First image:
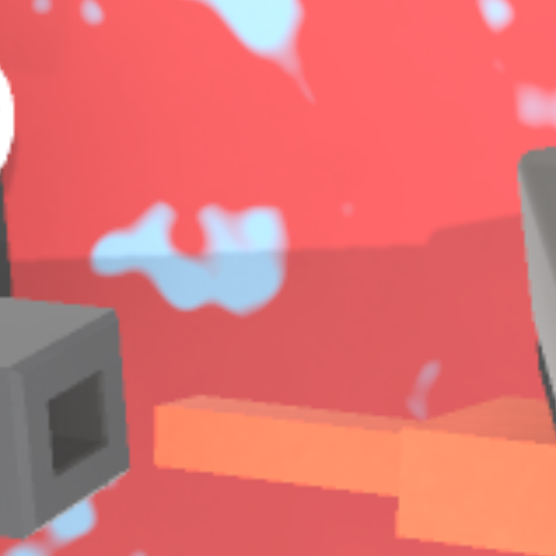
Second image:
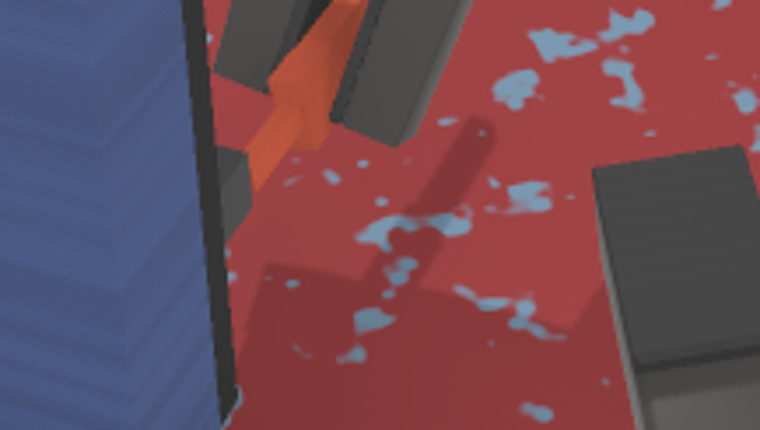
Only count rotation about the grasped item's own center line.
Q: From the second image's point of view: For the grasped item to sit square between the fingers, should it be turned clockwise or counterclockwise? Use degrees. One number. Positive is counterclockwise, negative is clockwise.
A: -22
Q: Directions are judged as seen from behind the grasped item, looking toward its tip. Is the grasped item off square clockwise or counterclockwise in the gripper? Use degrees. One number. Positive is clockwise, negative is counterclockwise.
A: 22
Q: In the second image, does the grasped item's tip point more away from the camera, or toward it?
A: toward
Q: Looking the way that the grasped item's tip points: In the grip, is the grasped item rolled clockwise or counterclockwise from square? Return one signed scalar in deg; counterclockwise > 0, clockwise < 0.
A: -22
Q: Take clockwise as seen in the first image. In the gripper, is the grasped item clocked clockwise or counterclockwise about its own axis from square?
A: clockwise
